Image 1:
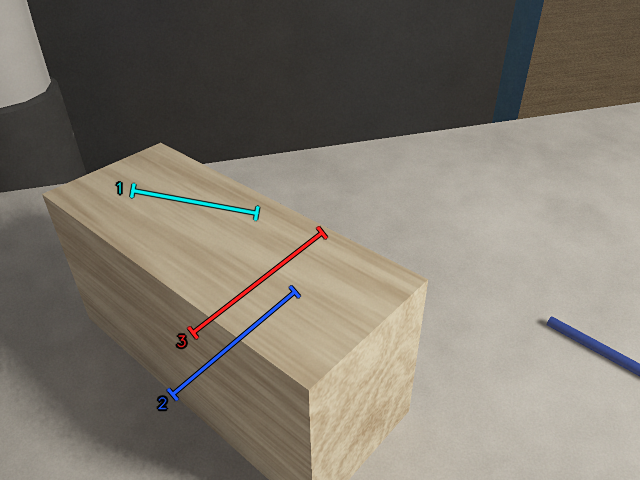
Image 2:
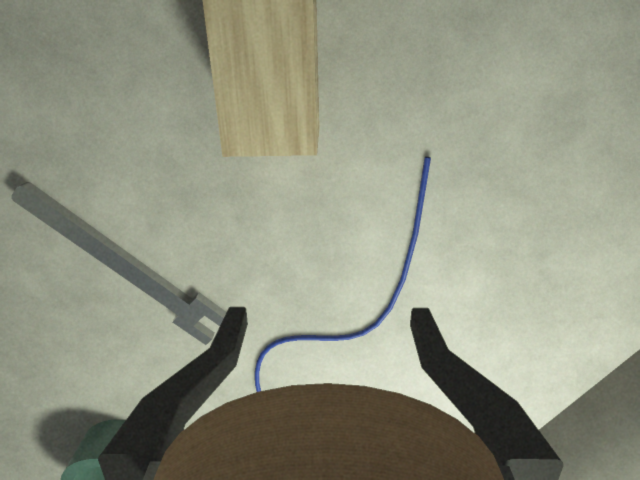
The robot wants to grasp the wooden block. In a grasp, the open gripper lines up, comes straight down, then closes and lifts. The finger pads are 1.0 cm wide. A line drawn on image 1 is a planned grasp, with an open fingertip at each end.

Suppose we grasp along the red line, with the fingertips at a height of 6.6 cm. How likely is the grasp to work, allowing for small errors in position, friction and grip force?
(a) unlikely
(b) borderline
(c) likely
c
